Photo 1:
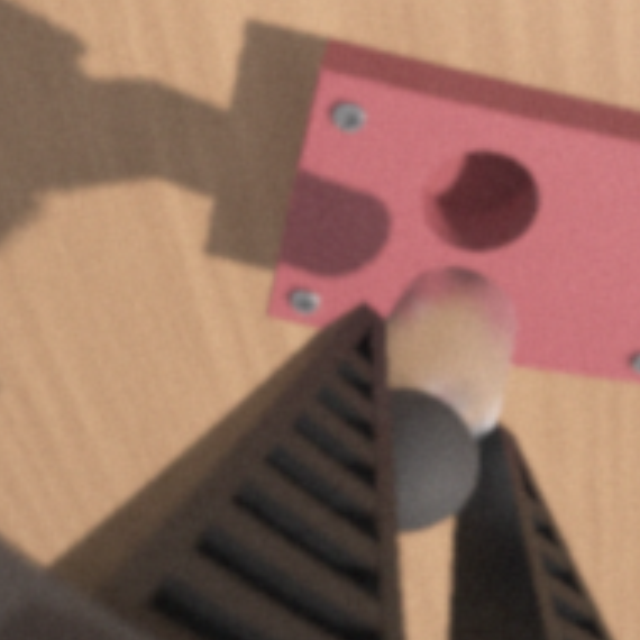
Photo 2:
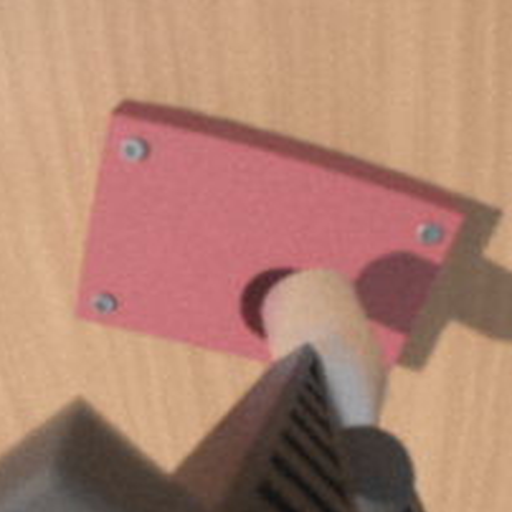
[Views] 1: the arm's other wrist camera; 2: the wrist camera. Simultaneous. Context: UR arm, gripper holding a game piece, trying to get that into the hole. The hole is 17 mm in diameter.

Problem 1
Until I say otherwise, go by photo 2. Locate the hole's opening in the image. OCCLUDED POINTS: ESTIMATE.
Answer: [282, 306]

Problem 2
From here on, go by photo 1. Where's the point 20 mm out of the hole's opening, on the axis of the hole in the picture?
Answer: [490, 283]

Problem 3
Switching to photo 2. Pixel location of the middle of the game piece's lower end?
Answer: [310, 304]

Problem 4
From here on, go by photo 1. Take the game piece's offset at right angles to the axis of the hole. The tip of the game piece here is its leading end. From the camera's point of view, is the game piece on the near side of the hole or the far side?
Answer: The far side.

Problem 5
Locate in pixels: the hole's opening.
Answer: [480, 203]

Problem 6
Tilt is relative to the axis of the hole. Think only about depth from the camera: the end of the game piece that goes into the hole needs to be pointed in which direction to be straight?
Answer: Toward the camera

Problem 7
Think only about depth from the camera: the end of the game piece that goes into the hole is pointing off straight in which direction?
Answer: Away from the camera

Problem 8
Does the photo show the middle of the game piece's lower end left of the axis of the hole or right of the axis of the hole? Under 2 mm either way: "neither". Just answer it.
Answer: Left

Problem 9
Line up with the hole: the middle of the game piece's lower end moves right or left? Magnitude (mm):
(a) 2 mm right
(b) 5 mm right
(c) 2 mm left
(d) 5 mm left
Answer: b

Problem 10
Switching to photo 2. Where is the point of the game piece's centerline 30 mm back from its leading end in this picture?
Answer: [354, 451]

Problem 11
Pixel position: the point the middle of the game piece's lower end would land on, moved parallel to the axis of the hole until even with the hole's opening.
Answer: [306, 264]

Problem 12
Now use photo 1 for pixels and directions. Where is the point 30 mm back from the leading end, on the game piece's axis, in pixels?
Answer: [410, 437]

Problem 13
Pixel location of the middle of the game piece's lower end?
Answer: [455, 322]

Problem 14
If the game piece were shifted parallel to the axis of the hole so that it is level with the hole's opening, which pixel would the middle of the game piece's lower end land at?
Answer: [451, 256]

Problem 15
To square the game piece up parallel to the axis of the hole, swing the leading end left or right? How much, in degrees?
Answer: Left, 9°
